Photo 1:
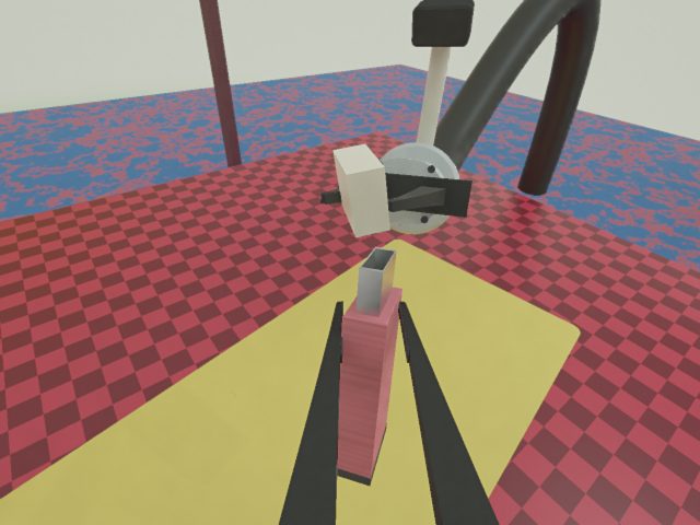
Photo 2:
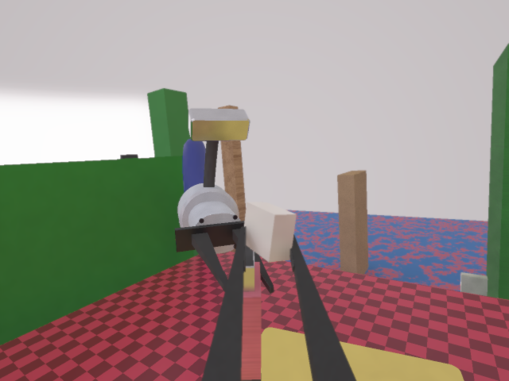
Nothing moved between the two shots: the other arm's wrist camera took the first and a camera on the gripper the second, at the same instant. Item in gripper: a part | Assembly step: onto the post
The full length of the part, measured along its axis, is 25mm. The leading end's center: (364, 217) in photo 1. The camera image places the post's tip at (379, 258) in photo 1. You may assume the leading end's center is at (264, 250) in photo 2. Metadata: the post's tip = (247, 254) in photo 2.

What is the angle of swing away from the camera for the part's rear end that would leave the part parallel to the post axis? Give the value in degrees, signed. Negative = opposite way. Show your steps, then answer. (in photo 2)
Leading end at (264, 250)
20 mm back along its center line: (268, 216)
If it were straight, that would be at (265, 219)
The difference has a component of 4.7 px further from the camera
At about 0.89 px/mm, that's 4.7 / 0.89 = 5.3 mm
Its rear end leans asin(5.3 / 20) = 15° that way, so its leading end points nearer to the camera
=> -15
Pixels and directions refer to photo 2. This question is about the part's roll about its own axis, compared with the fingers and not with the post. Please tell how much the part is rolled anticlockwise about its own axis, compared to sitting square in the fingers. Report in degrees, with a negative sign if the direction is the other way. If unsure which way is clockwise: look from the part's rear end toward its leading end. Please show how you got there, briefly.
Across its leading end, its midline runs from (254, 251) to (274, 250)
Square in the fingers, that would run from (252, 249) to (276, 252)
So it's rolled about 28° anticlockwise
=> 28
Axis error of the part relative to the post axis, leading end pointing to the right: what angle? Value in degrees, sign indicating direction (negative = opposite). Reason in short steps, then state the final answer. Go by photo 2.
Leading end at (264, 250)
20 mm back along its center line: (268, 216)
If it were straight, that would be at (265, 219)
The difference has a component of 4.4 px to the right
At about 1.83 px/mm, that's 4.4 / 1.83 = 2.4 mm
Its rear end leans asin(2.4 / 20) = 7° that way, so its leading end points to the left
=> -7
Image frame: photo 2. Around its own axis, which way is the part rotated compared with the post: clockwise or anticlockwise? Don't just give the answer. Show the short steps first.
Across its leading end, its midline runs from (254, 251) to (274, 250)
Matched to the post, that would run from (252, 249) to (276, 252)
So it's rolled about 28° anticlockwise
=> anticlockwise
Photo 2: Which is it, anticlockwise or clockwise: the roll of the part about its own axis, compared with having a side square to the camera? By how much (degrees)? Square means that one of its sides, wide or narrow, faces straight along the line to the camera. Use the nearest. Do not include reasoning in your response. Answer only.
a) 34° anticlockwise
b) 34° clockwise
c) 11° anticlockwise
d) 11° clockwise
a
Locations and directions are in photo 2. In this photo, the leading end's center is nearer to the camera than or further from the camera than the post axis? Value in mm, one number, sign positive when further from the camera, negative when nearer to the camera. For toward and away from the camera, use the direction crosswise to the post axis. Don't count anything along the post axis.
-12.9
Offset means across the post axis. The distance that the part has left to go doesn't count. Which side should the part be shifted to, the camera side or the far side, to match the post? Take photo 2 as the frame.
The far side, 12.9 mm.
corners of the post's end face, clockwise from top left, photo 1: (375, 247), (396, 250), (383, 272), (358, 268)
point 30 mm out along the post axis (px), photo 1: (386, 180)
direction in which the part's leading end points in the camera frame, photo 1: [0.14, 0.82, 0.55]
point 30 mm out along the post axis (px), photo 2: (246, 212)
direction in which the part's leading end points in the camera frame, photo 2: [-0.11, 0.98, 0.13]
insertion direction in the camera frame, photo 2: [0.01, 0.92, 0.39]
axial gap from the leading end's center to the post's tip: 11.9 mm
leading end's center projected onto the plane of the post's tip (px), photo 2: (264, 267)
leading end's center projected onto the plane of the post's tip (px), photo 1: (362, 244)
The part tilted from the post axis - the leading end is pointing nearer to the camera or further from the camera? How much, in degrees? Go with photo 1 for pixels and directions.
13° further
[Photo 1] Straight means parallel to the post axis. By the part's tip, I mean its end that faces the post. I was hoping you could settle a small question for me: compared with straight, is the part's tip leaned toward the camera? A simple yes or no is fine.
No
